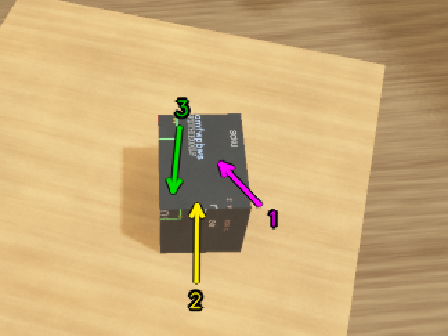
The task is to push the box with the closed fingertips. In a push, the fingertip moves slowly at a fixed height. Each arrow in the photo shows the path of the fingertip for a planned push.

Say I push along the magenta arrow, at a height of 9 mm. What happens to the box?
It slides, and turns counterclockwise by about 25° (seen from above).
